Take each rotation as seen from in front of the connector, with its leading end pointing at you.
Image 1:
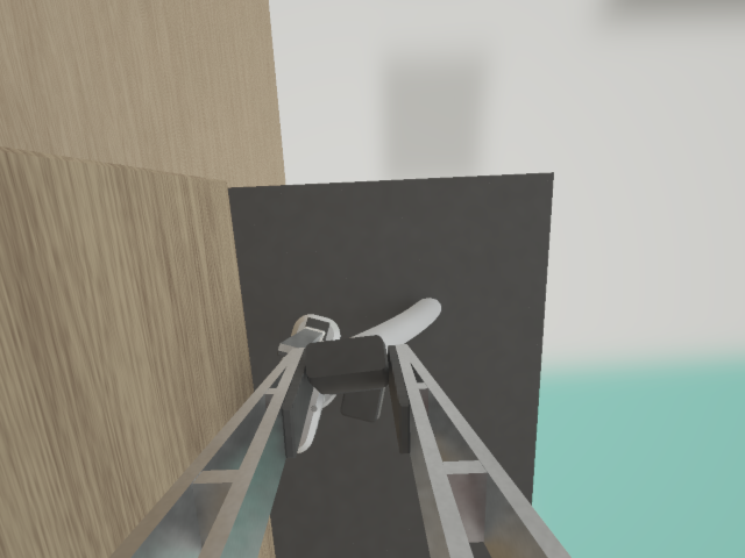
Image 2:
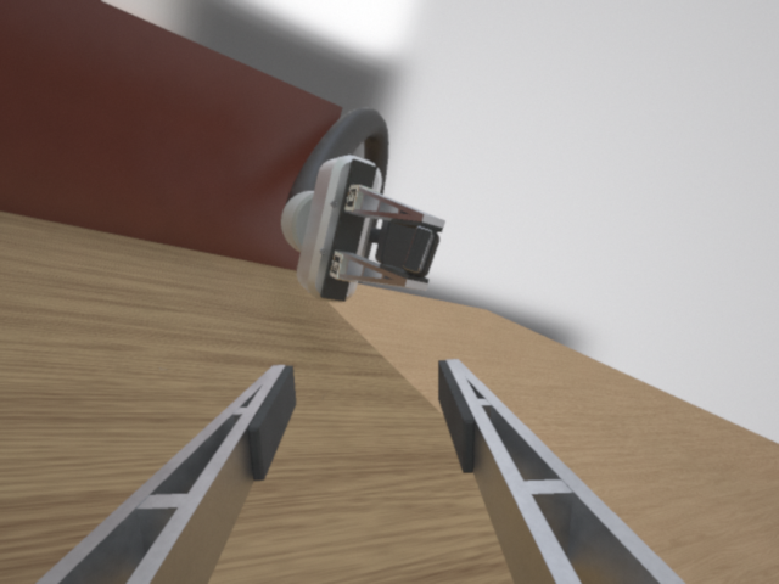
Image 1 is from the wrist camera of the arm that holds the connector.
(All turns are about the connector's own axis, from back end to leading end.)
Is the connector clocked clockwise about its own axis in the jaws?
Yes
